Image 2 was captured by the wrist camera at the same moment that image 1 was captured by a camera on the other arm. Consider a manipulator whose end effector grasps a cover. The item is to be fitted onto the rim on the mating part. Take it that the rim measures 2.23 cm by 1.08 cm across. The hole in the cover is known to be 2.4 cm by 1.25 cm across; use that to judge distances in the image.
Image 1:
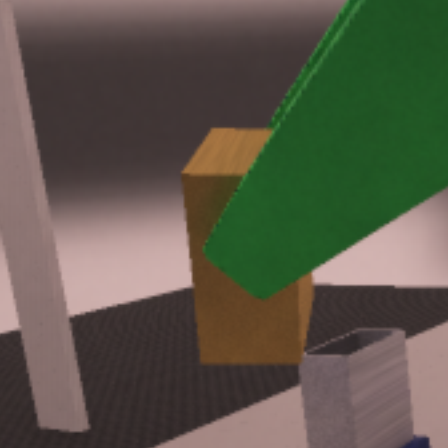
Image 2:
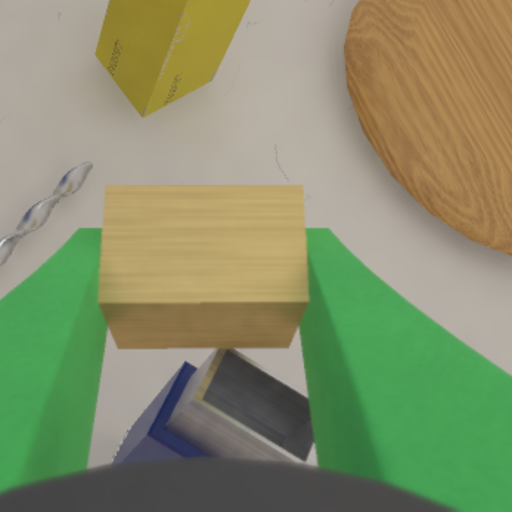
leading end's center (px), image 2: [203, 298]

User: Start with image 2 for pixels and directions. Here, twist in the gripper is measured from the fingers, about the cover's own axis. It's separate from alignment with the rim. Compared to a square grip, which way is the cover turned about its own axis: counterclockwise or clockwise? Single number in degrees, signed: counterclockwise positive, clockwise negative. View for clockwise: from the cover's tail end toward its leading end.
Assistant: 0
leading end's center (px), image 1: [261, 328]
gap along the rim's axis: 6.5 mm
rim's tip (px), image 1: [353, 342]
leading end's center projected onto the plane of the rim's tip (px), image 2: [194, 311]
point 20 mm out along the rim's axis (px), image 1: [342, 238]
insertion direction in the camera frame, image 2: [-0.27, 0.54, 0.79]
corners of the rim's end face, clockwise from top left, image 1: [297, 355], [358, 328], [404, 330], [347, 357]

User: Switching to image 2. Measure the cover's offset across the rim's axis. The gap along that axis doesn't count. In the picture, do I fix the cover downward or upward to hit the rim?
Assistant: Fix it downward in the picture.

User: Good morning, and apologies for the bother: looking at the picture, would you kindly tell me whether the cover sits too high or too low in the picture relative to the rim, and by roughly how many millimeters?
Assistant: Too high, by 14.6 mm

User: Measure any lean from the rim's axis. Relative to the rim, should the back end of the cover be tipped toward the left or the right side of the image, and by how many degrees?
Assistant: Toward the right side, 14 degrees
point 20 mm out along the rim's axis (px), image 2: [305, 372]
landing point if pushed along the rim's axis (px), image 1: [266, 364]

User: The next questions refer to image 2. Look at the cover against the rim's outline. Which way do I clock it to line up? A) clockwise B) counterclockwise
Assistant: A

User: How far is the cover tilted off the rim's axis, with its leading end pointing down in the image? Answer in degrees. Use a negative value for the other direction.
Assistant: -6
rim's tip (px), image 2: [265, 404]

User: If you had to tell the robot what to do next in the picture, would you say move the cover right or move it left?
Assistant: I'd say move it right.
